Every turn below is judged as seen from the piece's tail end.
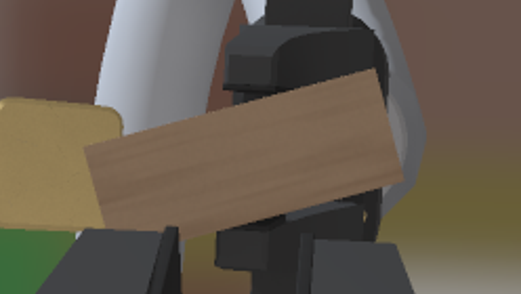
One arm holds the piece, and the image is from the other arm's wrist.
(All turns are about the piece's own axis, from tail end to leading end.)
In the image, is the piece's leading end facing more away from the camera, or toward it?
toward

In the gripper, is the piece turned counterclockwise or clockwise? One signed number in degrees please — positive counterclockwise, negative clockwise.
-18

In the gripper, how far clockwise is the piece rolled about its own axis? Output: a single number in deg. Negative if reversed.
18
